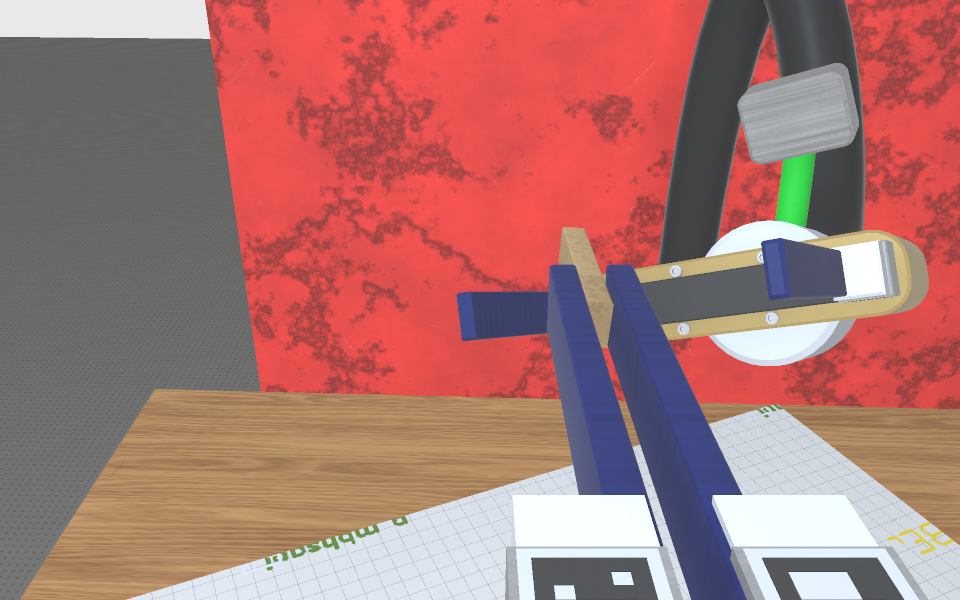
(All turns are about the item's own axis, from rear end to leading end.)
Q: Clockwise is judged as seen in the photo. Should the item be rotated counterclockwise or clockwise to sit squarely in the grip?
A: Counterclockwise

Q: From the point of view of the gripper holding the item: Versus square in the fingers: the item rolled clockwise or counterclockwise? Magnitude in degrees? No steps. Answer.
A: Clockwise, 4°

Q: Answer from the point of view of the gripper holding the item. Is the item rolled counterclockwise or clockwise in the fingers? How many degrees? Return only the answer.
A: Clockwise, 4°

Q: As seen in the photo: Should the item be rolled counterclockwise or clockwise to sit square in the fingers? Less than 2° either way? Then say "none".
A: Counterclockwise
